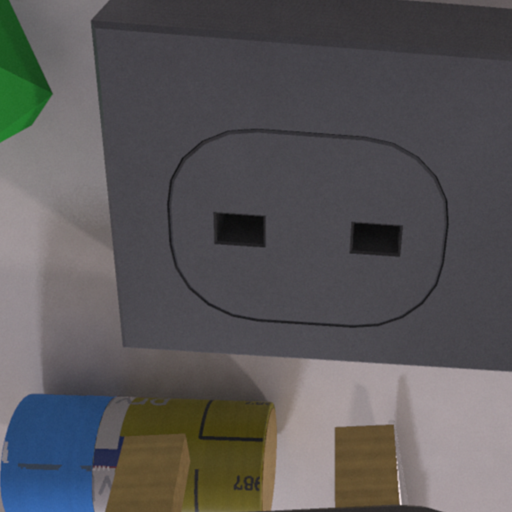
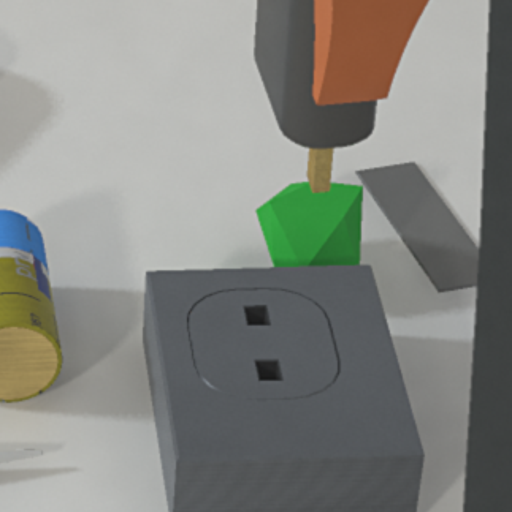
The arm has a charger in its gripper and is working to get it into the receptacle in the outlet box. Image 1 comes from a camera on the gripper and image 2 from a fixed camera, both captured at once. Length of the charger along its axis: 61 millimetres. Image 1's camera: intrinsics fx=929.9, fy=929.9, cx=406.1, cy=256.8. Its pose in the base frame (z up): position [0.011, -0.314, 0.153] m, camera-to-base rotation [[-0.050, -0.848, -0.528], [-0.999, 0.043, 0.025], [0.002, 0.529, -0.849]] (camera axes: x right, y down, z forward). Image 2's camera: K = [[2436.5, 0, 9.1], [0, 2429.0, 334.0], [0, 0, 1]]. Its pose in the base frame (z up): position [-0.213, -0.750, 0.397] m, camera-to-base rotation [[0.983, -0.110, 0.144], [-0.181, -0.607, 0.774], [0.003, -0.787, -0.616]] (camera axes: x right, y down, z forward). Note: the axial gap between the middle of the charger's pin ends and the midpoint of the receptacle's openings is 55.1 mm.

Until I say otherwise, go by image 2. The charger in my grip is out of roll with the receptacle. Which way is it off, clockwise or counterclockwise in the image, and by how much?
Counterclockwise, by 5°.
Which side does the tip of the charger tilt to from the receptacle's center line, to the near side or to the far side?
Far side
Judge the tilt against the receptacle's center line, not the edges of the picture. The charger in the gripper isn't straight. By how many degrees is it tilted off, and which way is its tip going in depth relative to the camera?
4°, tip away from the camera
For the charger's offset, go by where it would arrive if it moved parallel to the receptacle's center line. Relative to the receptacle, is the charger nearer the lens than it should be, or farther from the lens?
Farther
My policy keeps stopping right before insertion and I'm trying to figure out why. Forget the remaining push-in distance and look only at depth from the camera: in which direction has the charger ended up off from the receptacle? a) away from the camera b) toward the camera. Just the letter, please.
a
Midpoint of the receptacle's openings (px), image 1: [308, 234]
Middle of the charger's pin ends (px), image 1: [262, 440]
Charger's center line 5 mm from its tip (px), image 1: [259, 475]
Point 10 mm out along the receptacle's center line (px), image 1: [302, 268]
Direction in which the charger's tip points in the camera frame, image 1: [-0.07, -0.55, 0.83]
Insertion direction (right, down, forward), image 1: [0.00, -0.53, 0.85]
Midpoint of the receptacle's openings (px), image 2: [262, 342]
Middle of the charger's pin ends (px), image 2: [307, 156]
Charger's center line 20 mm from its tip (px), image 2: [313, 87]
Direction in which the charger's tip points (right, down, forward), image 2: [0.02, 0.74, 0.67]
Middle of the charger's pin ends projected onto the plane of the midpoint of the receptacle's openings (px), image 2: [290, 340]
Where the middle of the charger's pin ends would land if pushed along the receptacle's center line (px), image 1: [307, 197]
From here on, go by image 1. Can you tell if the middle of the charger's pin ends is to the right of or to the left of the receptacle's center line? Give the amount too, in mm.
Left, 1 mm
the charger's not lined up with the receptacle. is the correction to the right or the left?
to the right
